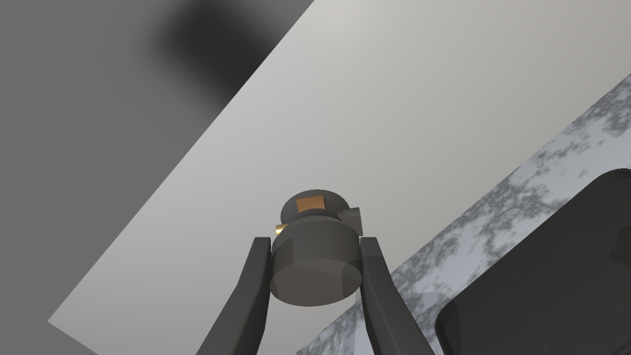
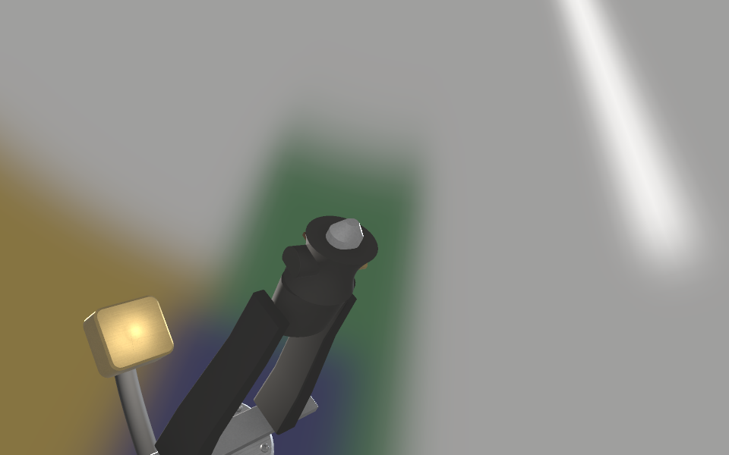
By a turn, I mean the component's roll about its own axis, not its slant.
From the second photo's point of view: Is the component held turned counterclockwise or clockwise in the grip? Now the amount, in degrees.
9.2° clockwise

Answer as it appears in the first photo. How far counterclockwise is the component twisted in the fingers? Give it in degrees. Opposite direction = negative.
9.2

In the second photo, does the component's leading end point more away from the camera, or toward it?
Toward

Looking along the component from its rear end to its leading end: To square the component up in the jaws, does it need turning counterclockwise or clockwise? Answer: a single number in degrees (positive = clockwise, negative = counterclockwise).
9.2
